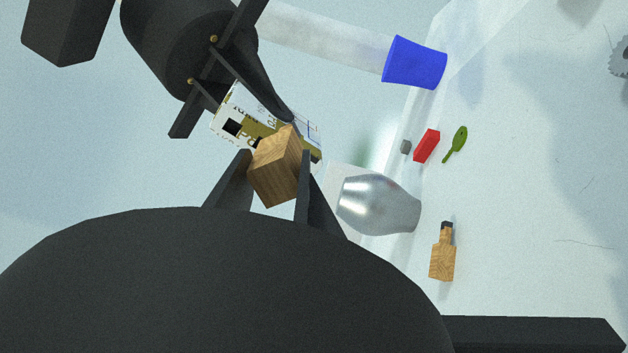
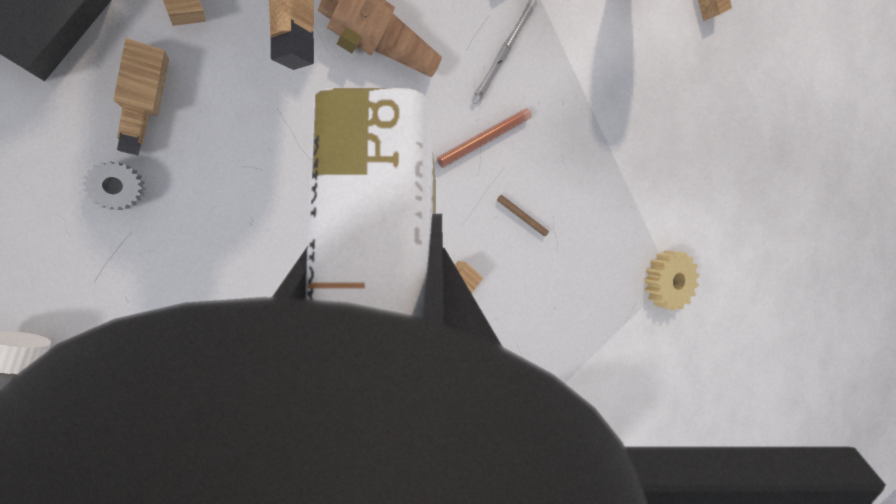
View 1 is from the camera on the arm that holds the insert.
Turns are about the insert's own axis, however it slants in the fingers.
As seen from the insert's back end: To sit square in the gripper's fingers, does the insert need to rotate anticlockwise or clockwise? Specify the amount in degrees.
clockwise, 25 deg
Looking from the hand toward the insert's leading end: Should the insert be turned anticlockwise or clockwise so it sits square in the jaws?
clockwise
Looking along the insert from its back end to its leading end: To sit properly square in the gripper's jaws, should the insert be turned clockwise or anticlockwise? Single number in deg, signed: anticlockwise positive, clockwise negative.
-25
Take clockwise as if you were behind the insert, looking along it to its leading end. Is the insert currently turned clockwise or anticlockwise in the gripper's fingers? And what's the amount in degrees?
anticlockwise, 25 deg
